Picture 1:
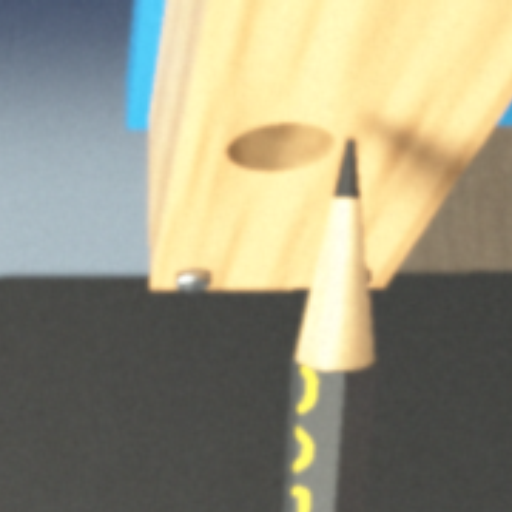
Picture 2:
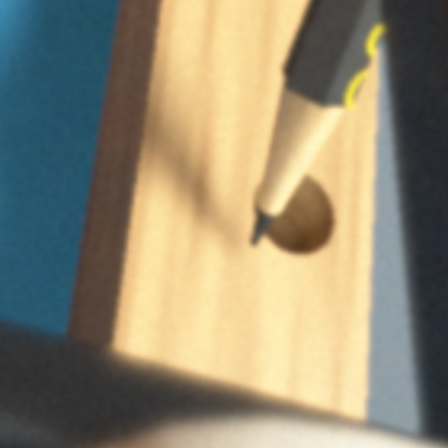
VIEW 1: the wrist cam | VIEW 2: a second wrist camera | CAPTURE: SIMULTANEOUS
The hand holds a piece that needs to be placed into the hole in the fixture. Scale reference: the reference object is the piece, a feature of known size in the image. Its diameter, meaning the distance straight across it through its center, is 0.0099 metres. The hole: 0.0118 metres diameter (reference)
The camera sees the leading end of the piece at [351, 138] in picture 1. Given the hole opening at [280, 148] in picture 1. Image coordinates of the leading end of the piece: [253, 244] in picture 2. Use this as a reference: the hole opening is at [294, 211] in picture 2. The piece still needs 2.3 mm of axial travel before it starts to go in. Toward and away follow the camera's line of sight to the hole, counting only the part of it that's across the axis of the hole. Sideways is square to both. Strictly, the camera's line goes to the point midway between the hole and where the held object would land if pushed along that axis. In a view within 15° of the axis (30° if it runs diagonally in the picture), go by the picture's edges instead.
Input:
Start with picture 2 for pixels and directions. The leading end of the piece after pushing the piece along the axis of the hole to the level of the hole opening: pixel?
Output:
[246, 250]
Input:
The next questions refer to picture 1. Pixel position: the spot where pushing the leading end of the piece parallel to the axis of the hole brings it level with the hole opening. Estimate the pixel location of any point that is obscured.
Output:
[350, 116]
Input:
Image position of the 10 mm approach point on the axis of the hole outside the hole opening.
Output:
[281, 237]
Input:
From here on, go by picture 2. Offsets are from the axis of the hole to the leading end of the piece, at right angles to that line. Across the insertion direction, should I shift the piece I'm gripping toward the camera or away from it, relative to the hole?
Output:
I should shift it away from the camera.
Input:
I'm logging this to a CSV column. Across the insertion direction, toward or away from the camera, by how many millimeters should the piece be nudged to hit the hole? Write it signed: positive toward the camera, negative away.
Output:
-9.2
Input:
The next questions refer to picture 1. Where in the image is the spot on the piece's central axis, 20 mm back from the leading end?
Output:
[337, 328]
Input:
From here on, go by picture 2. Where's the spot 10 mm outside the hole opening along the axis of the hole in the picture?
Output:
[325, 184]
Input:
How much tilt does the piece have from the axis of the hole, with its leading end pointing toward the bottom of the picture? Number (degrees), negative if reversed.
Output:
23
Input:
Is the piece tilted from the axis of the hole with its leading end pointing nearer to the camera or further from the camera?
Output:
nearer
